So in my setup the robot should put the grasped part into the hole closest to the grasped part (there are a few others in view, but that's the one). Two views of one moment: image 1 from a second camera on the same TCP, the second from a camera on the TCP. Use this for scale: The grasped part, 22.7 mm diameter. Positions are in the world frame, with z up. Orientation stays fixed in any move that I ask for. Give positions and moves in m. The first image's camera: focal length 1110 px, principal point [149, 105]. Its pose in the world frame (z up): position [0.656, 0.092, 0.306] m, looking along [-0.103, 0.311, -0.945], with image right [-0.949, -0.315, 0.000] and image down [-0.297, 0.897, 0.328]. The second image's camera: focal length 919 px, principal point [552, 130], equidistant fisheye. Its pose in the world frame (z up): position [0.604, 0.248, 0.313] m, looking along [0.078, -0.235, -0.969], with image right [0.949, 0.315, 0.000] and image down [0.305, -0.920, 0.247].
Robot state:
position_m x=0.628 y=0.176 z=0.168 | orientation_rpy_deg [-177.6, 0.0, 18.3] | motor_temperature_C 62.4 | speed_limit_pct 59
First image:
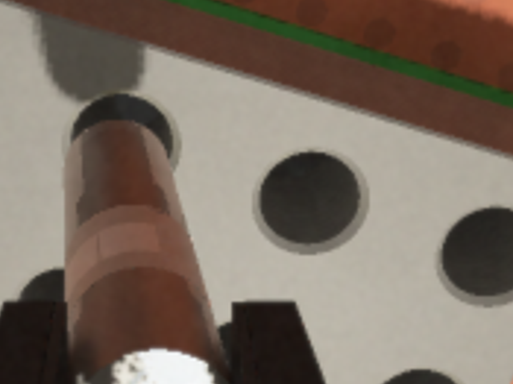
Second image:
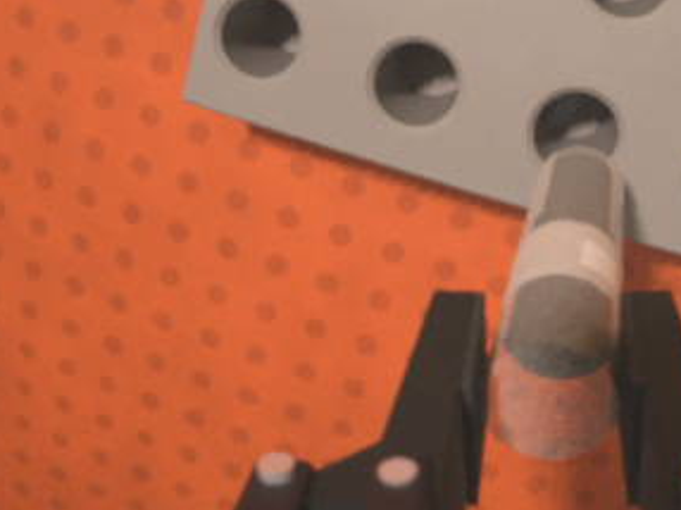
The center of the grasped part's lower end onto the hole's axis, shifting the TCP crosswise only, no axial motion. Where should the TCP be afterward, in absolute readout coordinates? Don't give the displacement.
x=0.626 y=0.182 z=0.168
